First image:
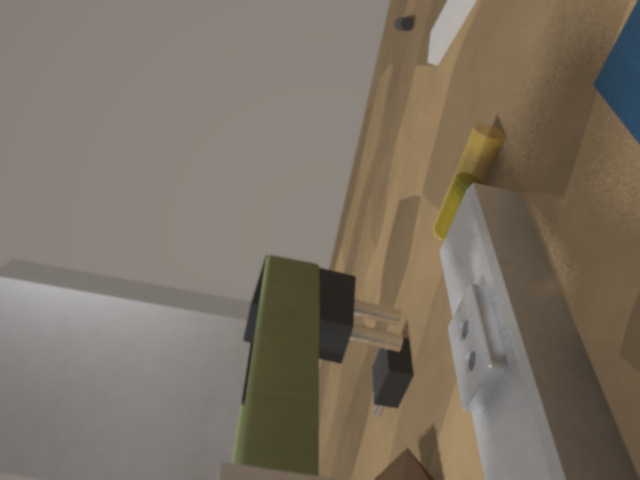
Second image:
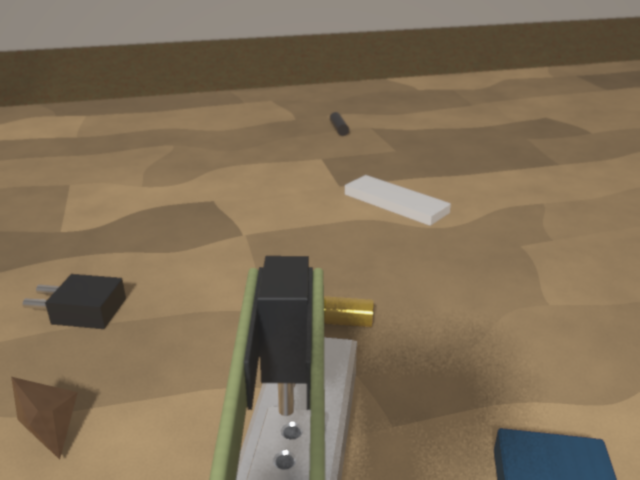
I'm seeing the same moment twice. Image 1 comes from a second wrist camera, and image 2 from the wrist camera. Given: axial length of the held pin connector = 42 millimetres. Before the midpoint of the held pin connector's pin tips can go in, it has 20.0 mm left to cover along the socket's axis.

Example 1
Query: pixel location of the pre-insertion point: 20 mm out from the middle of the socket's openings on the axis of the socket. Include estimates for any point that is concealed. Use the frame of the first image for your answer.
(399, 332)
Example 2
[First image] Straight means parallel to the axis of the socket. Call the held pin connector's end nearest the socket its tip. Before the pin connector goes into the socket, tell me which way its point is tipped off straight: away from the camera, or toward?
Toward
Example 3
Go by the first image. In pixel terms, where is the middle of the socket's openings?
(466, 344)
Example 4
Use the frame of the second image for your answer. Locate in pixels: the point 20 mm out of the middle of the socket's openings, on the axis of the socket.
(286, 399)
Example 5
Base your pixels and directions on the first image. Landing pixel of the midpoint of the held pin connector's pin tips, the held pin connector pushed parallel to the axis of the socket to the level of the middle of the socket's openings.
(466, 342)
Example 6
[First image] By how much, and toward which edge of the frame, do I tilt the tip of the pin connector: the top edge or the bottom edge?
3° toward the top edge
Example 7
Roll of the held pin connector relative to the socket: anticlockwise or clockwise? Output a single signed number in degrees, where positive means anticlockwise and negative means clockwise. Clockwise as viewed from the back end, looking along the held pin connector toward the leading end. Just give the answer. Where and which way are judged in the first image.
8
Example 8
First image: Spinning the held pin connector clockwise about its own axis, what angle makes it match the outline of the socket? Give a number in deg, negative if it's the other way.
8
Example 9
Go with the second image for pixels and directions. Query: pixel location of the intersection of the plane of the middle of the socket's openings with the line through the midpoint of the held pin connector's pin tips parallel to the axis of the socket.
(288, 443)
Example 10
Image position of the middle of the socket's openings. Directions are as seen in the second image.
(288, 445)
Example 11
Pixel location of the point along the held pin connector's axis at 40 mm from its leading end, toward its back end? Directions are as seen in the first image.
(263, 297)
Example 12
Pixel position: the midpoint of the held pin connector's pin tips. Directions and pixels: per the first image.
(399, 330)
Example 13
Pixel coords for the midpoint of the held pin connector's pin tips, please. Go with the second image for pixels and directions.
(287, 397)
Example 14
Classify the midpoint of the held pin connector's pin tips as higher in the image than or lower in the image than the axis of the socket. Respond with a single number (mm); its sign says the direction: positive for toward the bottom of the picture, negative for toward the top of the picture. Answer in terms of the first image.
-0.6
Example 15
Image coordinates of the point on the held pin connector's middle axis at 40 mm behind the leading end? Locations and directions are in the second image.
(285, 283)
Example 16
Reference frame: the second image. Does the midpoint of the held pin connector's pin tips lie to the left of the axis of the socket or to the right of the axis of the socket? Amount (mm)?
right, 0.2 mm
